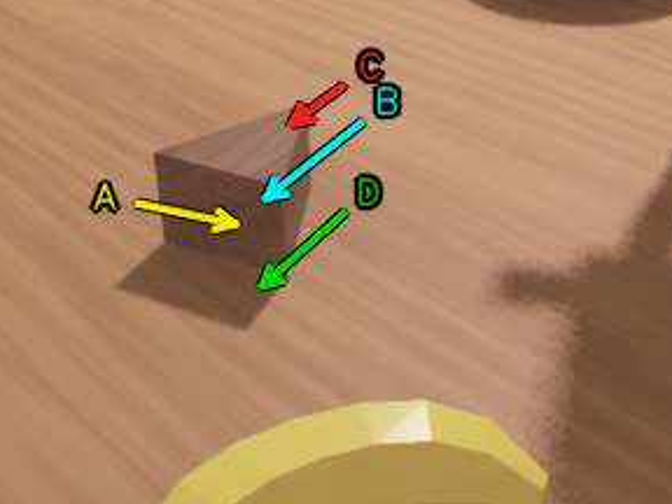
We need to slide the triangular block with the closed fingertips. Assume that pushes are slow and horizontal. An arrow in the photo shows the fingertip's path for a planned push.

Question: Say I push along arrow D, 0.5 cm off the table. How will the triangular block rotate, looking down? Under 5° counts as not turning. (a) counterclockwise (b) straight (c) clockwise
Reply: c
